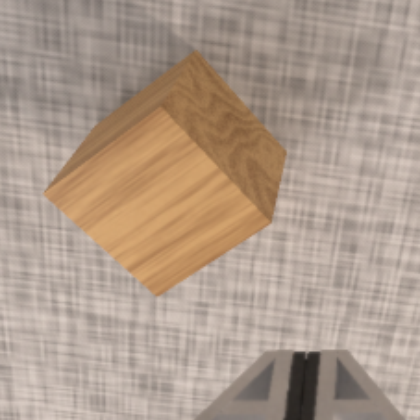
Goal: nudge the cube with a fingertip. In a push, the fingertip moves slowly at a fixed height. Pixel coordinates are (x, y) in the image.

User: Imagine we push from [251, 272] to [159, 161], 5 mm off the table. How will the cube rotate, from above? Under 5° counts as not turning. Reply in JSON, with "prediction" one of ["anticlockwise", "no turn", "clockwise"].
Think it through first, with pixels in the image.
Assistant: In the image, it goes mostly up.
The center of mass is at [177, 170]. Projected to the push's height, it's at [189, 145].
The push's line passes left of the center of mass.
Pushing up, left of the center of mass, turns it clockwise.
Answer: {"prediction": "clockwise"}
